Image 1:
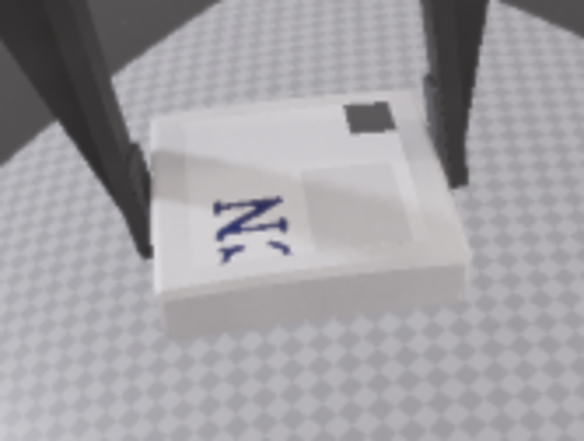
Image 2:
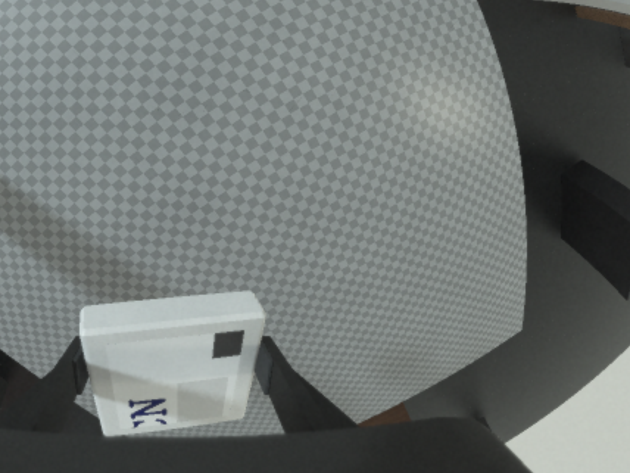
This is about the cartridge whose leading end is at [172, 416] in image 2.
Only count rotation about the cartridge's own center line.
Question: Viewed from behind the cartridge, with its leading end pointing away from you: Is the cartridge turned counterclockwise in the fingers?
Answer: Yes
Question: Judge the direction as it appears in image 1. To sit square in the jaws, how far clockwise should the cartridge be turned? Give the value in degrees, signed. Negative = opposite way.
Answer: -9
